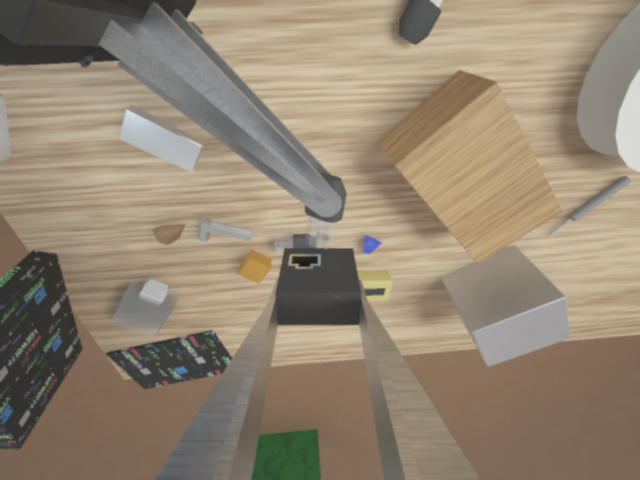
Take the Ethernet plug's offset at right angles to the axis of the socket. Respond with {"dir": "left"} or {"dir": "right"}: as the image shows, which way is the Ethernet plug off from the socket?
{"dir": "right"}

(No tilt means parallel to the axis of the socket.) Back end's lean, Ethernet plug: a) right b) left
a

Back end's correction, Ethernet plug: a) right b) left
b

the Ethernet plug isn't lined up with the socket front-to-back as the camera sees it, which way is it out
back, away from the camera

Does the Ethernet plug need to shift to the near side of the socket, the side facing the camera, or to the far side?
near

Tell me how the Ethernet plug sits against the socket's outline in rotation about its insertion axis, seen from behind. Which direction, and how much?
Clockwise, 29 degrees

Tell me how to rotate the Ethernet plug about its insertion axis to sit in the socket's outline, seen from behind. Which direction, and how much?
Counterclockwise, 29 degrees
